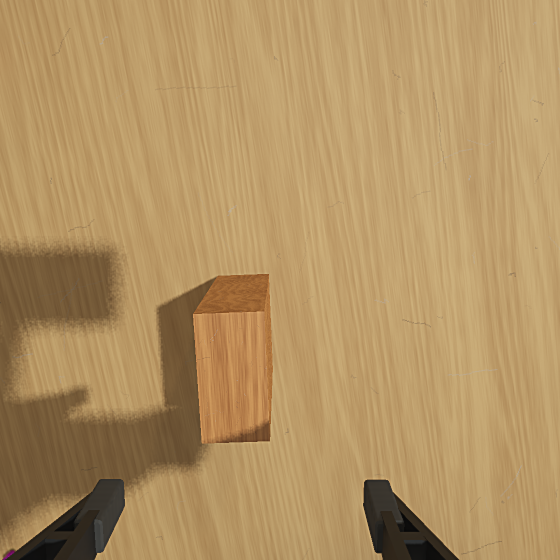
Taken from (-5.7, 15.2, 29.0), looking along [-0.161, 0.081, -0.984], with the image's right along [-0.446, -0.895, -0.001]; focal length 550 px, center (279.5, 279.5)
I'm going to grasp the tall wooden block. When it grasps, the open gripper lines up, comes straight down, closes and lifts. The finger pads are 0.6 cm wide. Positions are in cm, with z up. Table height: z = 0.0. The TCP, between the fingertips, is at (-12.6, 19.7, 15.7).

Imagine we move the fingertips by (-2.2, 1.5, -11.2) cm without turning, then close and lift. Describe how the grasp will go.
It slips out as the fingers close.

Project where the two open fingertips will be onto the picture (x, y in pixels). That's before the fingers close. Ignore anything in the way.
(185, 411) and (318, 411)

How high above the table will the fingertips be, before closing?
4.6 cm

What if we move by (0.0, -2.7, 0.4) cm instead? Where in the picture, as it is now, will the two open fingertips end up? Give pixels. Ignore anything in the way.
(213, 458) and (462, 459)

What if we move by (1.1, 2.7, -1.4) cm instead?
(36, 472) and (253, 473)
